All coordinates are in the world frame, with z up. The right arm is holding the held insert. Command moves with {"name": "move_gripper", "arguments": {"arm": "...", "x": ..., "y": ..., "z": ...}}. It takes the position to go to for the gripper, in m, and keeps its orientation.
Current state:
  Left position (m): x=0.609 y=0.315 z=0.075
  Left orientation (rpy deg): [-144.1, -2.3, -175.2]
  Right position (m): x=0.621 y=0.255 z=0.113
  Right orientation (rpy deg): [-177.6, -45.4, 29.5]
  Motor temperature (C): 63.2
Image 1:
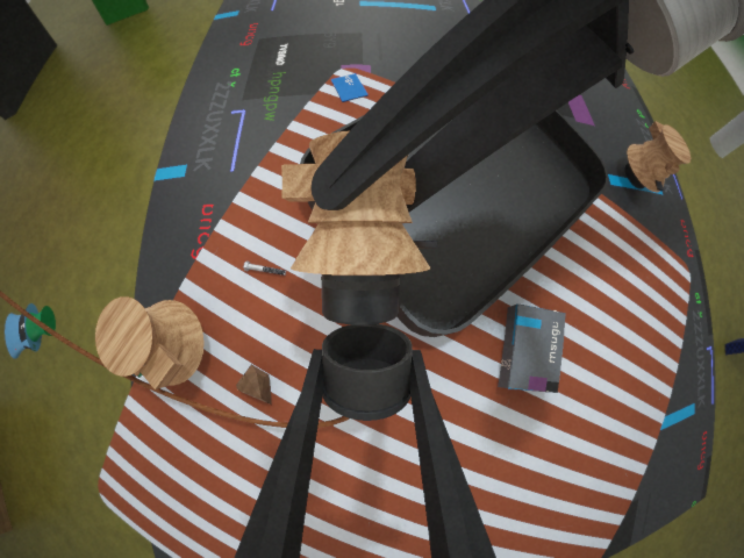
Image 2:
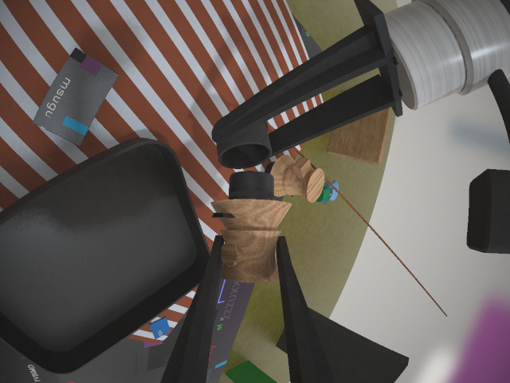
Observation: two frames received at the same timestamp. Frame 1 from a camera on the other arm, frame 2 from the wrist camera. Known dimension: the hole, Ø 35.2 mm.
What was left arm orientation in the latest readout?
[-144.1, -2.3, -175.2]
